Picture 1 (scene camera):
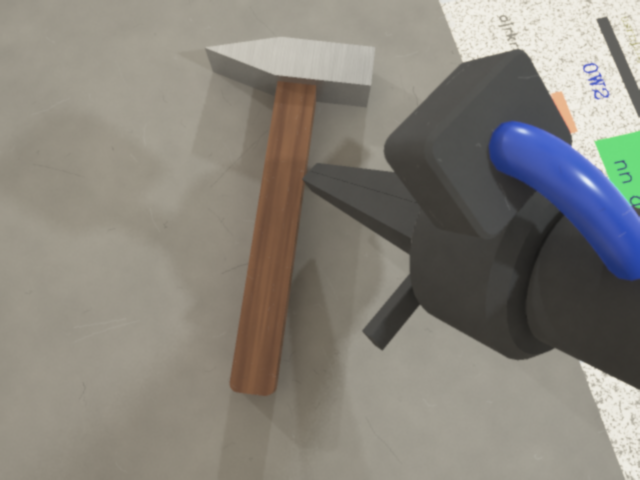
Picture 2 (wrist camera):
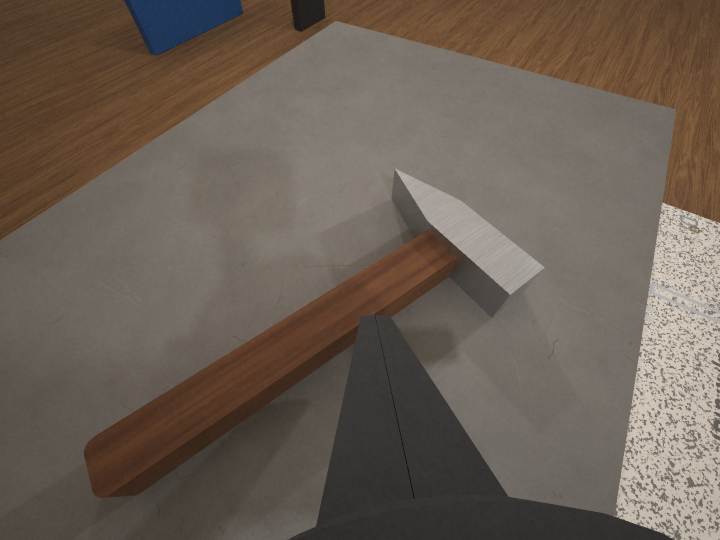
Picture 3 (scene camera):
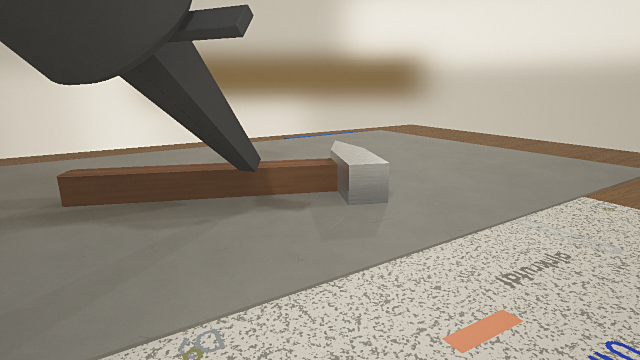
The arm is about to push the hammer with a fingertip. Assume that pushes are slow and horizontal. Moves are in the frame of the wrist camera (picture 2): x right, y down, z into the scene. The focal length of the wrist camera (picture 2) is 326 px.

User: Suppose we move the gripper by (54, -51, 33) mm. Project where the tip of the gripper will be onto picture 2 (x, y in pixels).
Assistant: (462, 230)

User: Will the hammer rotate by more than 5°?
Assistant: No

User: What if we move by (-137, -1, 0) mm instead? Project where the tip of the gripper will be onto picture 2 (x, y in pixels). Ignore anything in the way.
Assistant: (103, 322)

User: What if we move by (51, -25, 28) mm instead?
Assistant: (458, 273)

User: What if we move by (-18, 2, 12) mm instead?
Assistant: (341, 323)
